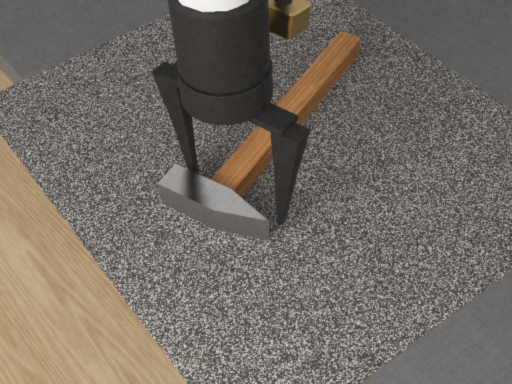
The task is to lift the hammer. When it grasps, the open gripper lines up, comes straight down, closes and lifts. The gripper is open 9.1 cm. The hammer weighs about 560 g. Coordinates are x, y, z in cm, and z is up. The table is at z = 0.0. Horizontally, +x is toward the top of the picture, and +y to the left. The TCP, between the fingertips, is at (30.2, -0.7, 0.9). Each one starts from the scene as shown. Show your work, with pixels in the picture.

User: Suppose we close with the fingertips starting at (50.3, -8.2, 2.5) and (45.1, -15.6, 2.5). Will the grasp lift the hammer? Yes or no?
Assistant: Open fingertips: (310, 40) and (388, 70)
Their height above the table: 2.5 cm
Way in: clear.
Between the pads: nothing. They close 0.4 cm short of it.
Answer: No

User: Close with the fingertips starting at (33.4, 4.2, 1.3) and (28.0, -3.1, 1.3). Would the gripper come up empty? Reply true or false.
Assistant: Open fingertips: (183, 170) and (264, 214)
Their height above the table: 1.3 cm
Way in: clear.
The fingers overlap it by 1.5 cm from their tips.
Width at the pads: 2.6 cm
Once gripped, the pads press on it head-on.
Weight: about 560 g
Center of mass: (219, 188), 0.7 cm horizontally from the middle of where it's gripped
The pads can hold that.
Answer: false

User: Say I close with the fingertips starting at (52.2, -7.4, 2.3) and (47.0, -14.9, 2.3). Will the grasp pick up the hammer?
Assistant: Open fingertips: (303, 30) and (378, 59)
Their height above the table: 2.3 cm
Way in: clear.
Between the pads: nothing. They close 0.3 cm short of it.
Answer: No

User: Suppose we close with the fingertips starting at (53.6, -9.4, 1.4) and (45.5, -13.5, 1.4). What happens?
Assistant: Open fingertips: (320, 28) and (365, 77)
Their height above the table: 1.4 cm
Way in: clear.
The fingers overlap it by 0.7 cm from their tips.
Width at the pads: 3.1 cm
Once gripped, the pads press on it about 30° from head-on.
Weight: about 560 g
Center of mass: (219, 188), 22.4 cm horizontally from the middle of where it's gripped
That's more twist than the pads can resist.
Answer: It swings in the fingers, since they grip too far from its center of mass.

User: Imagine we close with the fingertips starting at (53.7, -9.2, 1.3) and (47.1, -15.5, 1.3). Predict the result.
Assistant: Open fingertips: (318, 28) and (383, 66)
Their height above the table: 1.3 cm
Way in: clear.
The fingers overlap it by 0.7 cm from their tips.
Width at the pads: 2.6 cm
Once gripped, the pads press on it about 15° from head-on.
Weight: about 560 g
Center of mass: (219, 188), 23.5 cm horizontally from the middle of where it's gripped
That's more twist than the pads can resist.
Answer: It swings in the fingers, since they grip too far from its center of mass.
